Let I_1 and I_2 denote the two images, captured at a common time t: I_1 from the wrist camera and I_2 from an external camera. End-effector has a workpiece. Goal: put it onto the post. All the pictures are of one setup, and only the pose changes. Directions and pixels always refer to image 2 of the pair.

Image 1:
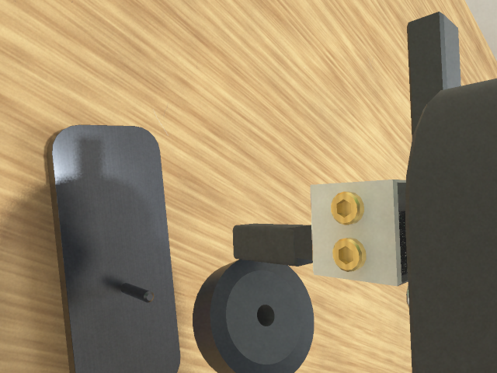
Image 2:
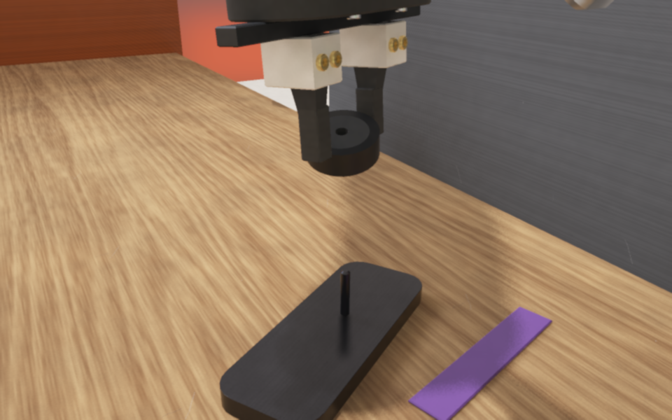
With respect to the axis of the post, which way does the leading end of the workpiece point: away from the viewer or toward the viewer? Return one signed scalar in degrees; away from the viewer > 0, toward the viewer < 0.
20

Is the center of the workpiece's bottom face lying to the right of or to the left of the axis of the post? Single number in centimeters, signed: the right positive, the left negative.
-0.19
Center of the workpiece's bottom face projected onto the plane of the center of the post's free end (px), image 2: (341, 274)
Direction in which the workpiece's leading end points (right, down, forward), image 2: [0.05, 0.72, 0.69]

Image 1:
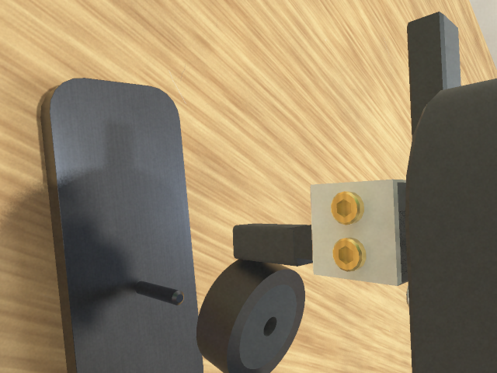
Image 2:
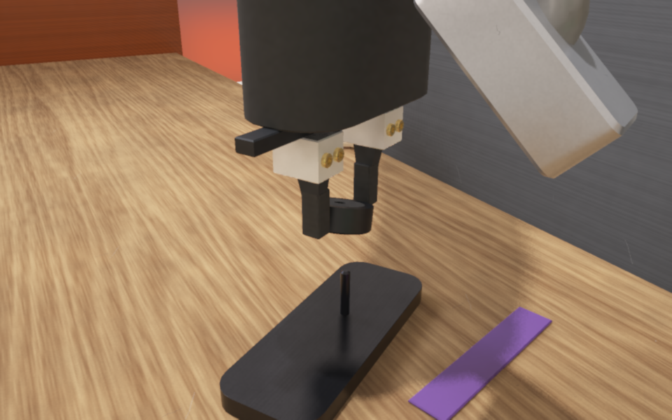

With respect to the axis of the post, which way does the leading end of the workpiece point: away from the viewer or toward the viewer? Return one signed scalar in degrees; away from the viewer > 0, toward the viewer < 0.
-15

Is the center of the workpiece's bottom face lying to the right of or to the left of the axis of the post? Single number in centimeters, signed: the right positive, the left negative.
-0.40
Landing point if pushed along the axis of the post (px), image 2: (337, 267)
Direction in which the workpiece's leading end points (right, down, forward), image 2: [-0.10, 0.98, 0.16]
